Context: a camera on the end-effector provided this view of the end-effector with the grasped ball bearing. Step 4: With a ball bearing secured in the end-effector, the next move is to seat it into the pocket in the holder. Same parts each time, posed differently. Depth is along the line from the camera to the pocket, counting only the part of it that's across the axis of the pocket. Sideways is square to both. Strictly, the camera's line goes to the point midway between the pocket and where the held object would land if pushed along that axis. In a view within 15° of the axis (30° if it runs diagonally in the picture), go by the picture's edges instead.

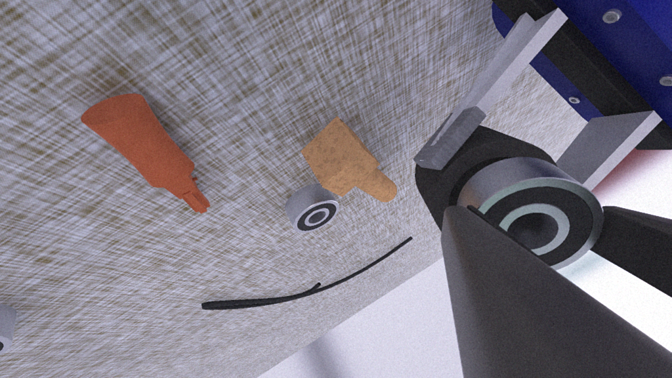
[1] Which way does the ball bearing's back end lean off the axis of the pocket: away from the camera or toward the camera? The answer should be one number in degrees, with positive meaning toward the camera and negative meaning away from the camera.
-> 1
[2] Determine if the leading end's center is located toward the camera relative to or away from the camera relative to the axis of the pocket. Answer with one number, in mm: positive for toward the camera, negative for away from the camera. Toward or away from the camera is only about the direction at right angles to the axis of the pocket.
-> 3
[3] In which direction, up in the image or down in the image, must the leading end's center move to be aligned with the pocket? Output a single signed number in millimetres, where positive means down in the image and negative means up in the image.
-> 2

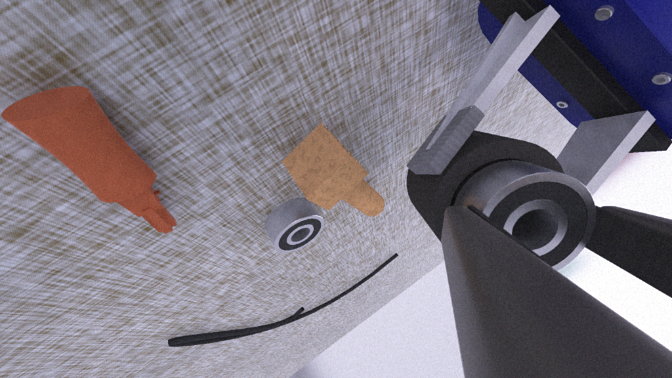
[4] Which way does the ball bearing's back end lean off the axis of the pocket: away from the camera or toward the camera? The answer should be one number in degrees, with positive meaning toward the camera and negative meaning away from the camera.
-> 0
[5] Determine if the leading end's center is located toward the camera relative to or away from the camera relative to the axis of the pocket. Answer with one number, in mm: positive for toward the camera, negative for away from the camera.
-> 0
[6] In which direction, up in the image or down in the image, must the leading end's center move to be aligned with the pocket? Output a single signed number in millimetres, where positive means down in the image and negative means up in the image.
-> 0

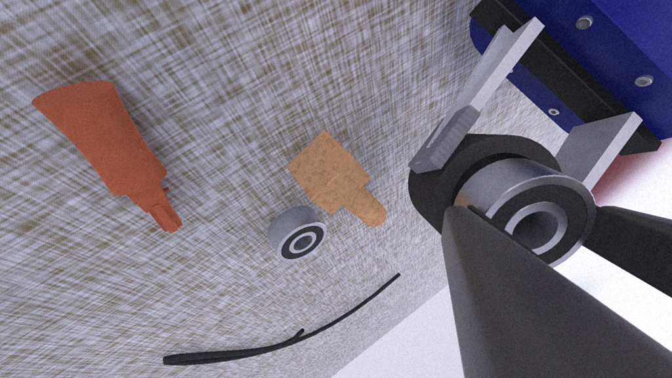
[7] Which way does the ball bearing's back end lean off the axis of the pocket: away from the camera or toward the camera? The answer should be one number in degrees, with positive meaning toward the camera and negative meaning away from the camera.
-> -6
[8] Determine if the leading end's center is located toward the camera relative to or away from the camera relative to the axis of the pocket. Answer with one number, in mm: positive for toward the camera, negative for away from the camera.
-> 2
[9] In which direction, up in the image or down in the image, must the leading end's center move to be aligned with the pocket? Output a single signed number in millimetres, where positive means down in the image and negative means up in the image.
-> -1

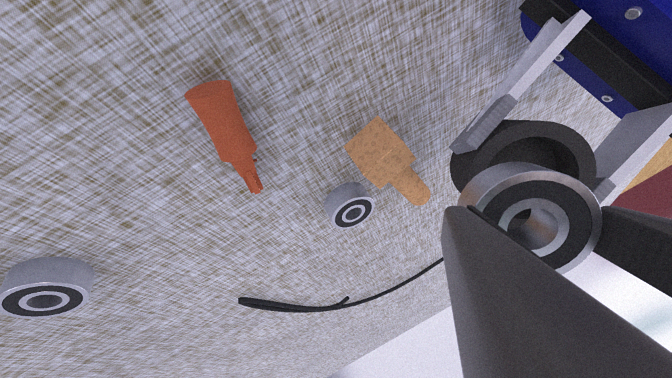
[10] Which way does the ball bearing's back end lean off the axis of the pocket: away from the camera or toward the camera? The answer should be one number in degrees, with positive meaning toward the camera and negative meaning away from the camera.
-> 0
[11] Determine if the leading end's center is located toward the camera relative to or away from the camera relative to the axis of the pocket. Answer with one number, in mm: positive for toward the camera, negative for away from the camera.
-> 11
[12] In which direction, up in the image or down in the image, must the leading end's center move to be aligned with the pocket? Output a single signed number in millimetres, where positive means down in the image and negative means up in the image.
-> -14

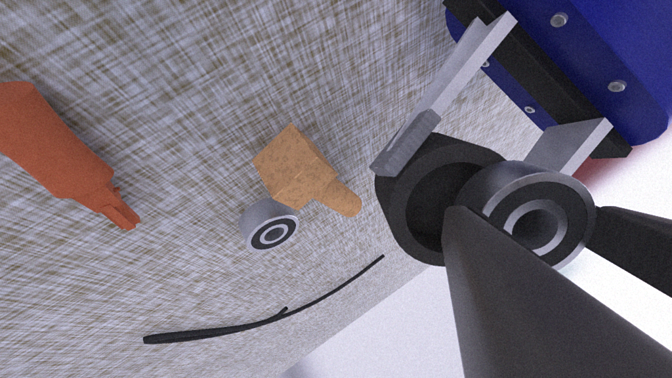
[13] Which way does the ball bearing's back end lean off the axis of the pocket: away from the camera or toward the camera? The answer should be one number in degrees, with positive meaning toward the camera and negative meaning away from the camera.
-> 0
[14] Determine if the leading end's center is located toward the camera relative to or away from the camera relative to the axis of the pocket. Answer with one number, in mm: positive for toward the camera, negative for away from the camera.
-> -13
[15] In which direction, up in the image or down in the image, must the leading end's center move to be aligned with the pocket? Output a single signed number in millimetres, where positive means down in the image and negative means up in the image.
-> 11

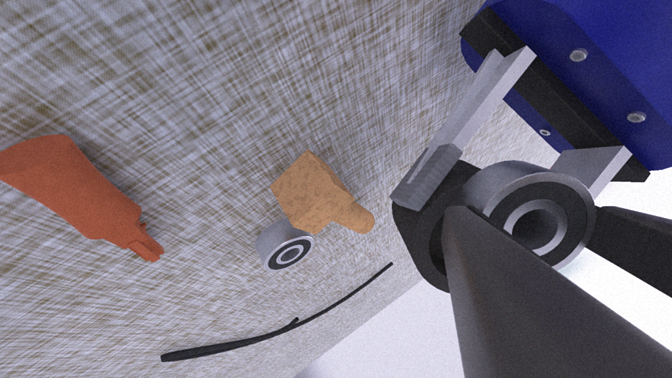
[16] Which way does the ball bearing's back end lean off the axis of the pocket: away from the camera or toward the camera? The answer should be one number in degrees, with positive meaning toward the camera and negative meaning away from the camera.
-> 0
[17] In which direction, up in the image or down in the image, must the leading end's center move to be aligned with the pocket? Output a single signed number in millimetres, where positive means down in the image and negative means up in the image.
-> 15
